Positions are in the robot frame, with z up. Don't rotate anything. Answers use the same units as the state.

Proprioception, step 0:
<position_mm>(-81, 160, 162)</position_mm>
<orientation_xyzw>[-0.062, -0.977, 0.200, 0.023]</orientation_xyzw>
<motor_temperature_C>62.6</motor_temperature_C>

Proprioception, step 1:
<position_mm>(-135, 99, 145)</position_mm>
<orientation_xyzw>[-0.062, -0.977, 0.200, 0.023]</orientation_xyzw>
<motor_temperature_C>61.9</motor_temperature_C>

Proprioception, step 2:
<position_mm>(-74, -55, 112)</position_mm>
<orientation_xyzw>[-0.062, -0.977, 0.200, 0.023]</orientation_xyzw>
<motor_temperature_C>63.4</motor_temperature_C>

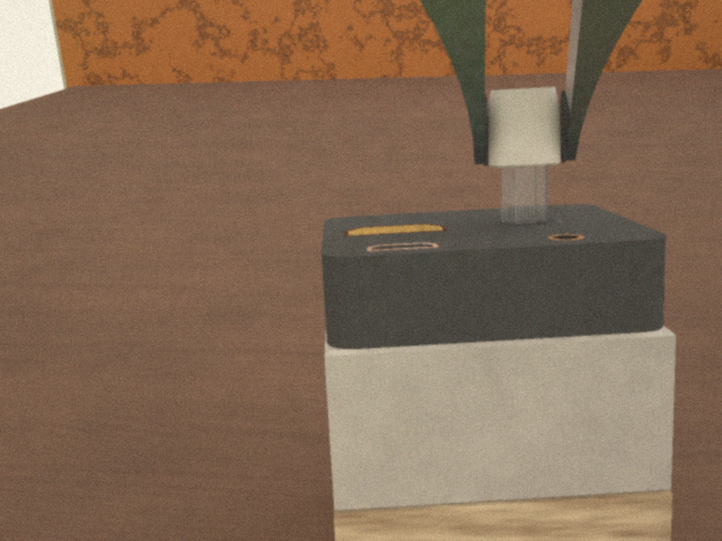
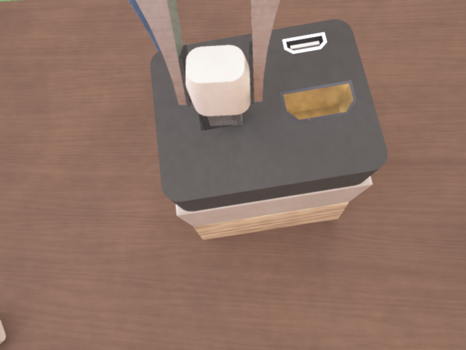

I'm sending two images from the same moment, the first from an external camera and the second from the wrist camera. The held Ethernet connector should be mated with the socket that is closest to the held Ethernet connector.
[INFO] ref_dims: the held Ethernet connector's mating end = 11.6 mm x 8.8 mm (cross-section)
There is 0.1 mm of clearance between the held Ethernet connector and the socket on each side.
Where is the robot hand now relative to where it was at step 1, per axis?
(61, -154, -33)

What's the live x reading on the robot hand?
-74

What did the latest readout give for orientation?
[-0.062, -0.977, 0.200, 0.023]
